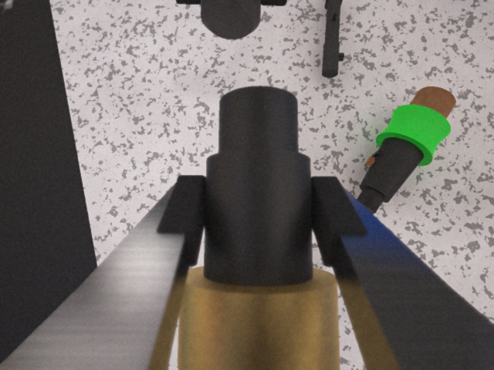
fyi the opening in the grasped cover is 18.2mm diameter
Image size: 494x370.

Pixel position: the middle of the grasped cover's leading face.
[258, 103]
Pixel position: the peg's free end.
[230, 24]
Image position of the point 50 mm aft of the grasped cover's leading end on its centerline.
[257, 271]
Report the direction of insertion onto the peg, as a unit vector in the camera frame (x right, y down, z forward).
[0.01, -0.99, 0.12]
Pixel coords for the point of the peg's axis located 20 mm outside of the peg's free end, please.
[229, 89]
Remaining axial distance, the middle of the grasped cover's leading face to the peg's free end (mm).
21.7 mm
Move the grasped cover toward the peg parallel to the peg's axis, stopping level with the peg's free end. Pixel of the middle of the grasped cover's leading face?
[258, 38]
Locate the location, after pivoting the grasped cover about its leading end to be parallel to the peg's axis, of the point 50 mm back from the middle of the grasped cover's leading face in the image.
[257, 271]
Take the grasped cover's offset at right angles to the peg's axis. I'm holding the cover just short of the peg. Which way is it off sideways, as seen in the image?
Right.
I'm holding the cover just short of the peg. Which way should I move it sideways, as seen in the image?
Left.
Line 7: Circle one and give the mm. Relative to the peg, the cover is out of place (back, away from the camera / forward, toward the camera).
Back, away from the camera, 6.0 mm
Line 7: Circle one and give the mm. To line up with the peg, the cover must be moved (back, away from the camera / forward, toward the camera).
Forward, toward the camera, 6.0 mm
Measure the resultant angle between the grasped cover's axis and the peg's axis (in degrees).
0 degrees
